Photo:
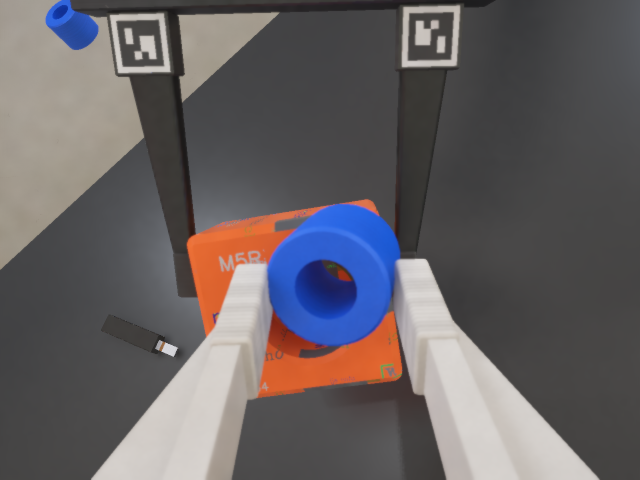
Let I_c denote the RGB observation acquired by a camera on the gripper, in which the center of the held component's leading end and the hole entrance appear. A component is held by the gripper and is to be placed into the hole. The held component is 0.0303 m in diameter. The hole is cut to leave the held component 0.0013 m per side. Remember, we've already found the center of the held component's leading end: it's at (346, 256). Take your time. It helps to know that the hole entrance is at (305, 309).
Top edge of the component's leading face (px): (345, 203)
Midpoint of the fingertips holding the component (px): (332, 287)
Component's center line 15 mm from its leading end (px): (335, 274)
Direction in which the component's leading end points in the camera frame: [0.24, -0.28, 0.93]
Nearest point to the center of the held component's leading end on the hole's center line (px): (303, 314)
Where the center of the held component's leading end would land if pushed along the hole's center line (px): (346, 252)
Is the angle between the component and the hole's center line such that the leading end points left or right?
Right
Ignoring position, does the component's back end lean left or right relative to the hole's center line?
Left
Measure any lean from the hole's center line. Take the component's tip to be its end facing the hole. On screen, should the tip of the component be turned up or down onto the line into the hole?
down
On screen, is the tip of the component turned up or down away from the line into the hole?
up
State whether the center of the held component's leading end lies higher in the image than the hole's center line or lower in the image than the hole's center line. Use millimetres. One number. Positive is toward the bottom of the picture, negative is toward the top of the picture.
-17.7
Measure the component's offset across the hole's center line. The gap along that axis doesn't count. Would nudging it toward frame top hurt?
Yes
